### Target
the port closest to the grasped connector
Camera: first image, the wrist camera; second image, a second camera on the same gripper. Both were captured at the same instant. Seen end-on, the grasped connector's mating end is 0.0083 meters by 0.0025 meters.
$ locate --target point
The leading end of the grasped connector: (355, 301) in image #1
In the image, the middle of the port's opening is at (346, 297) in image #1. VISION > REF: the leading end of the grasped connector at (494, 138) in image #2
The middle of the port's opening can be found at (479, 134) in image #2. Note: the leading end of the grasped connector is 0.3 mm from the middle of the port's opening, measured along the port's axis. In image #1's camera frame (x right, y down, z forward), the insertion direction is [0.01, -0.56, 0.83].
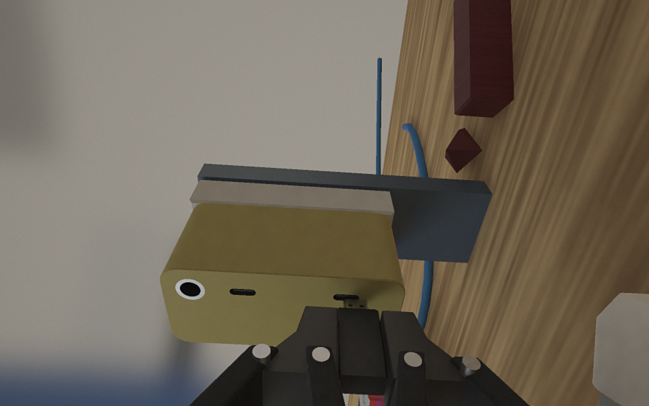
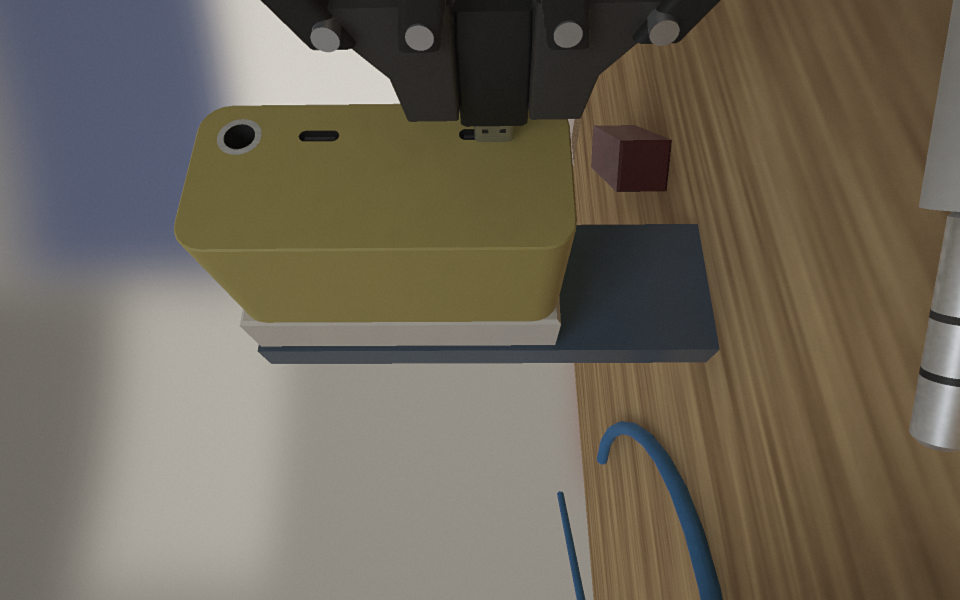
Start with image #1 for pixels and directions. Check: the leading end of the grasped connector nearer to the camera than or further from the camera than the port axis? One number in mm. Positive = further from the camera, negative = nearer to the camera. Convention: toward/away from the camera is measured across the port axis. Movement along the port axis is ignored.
1.8
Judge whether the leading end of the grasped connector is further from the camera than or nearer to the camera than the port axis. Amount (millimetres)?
Further, 1.8 mm
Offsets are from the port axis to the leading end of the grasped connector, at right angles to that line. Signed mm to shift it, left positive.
2.9 mm
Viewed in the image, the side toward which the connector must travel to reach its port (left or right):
Left
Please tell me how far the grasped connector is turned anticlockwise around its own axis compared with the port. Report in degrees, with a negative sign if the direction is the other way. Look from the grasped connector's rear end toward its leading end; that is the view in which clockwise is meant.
0
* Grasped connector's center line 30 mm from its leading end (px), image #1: (361, 378)
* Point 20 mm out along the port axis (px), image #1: (348, 349)
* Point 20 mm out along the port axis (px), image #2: (477, 61)
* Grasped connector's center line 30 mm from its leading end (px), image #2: (493, 9)
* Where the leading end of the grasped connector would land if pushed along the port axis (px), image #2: (494, 139)
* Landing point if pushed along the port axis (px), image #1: (355, 301)
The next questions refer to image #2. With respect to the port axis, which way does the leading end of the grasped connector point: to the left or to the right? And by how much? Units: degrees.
0°
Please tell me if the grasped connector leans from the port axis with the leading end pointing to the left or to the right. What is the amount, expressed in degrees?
0°
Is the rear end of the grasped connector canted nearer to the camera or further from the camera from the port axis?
Further
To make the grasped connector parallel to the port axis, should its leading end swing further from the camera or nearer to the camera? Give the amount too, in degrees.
Further, 5°
